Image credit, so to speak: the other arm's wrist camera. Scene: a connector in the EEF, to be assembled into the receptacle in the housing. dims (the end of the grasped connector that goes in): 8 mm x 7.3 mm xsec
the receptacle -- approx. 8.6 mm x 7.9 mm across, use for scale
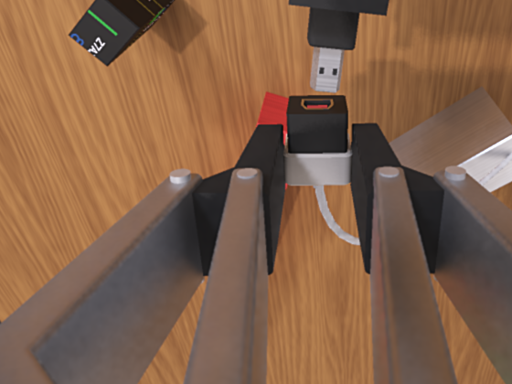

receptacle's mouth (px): [317, 104]
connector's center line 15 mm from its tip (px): [331, 33]
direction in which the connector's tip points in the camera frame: [-0.11, 0.91, 0.39]
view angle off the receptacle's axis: 71°
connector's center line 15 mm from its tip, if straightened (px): [324, 33]
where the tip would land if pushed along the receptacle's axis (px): [324, 121]

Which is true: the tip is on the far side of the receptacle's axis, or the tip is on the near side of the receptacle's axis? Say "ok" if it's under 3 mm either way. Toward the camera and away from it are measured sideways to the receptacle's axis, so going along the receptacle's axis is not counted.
near side

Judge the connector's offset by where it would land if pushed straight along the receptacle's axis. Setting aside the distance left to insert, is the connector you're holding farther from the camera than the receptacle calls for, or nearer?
Nearer

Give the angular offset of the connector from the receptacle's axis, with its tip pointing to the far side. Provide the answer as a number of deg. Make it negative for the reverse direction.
-3

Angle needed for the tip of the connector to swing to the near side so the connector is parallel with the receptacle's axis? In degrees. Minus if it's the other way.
-3

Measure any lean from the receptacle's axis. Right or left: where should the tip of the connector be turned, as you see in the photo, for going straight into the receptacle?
right

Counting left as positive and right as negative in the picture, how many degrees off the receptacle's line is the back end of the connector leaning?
-7°

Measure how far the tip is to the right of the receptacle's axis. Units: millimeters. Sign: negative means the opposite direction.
+2

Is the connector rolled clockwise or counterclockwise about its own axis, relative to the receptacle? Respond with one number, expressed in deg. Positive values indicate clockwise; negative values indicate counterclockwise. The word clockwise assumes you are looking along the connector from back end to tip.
-3
